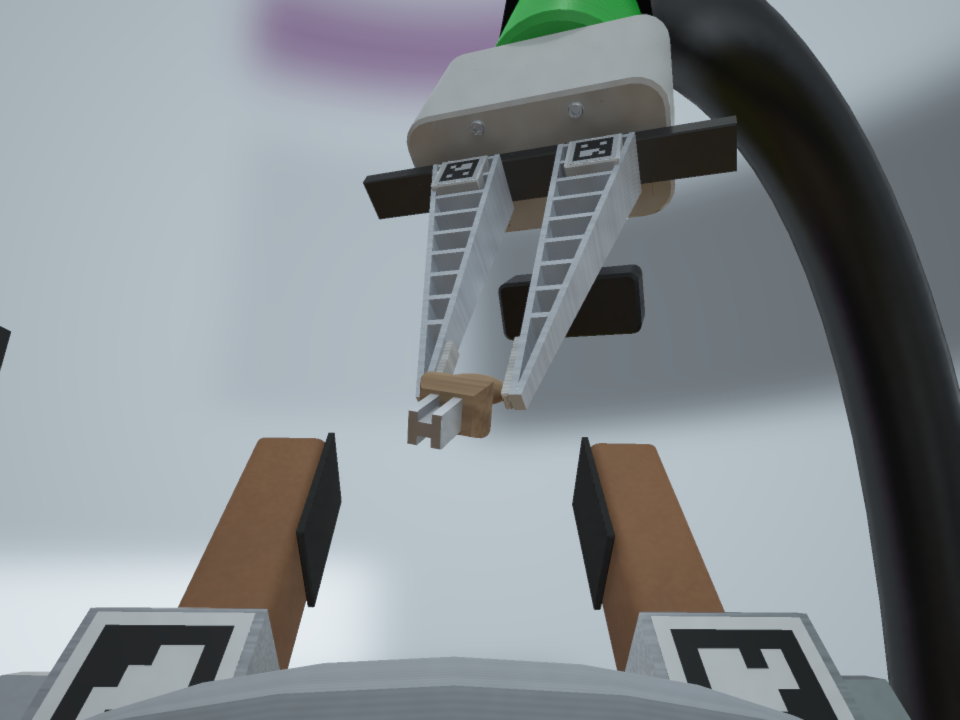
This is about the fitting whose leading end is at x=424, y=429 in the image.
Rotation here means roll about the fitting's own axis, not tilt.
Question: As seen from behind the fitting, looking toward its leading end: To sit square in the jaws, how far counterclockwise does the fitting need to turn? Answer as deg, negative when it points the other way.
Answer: -11
